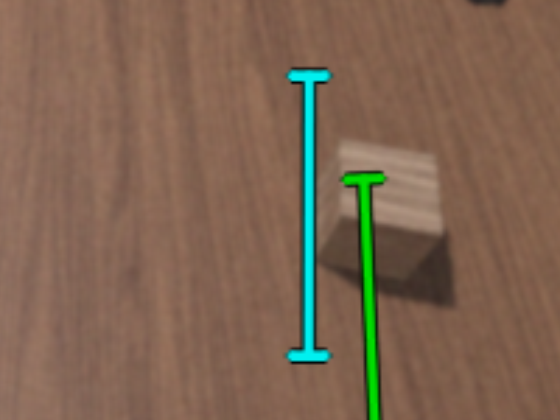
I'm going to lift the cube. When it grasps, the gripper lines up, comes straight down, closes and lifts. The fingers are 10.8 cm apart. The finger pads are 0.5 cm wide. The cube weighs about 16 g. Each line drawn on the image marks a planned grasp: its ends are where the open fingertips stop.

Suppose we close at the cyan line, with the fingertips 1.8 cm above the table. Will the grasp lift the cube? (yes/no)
no
